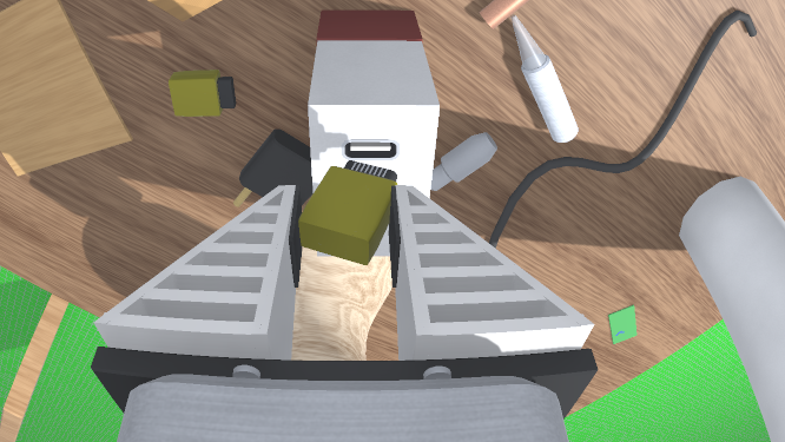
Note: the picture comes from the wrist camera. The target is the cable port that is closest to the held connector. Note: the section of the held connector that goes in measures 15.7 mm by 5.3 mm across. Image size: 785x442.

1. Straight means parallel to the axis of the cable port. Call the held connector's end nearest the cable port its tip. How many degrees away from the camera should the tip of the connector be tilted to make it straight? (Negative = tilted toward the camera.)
3°

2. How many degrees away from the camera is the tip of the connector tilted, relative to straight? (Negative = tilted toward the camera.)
-3°

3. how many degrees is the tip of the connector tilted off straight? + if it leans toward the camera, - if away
+3°

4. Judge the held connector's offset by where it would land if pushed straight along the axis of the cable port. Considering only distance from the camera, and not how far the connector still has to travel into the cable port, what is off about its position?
It is too close to the camera

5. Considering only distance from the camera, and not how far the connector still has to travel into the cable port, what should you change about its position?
Move it farther from the camera

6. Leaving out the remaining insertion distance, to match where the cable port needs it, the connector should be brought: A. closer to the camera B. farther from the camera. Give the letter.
B

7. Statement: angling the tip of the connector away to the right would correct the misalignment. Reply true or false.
false
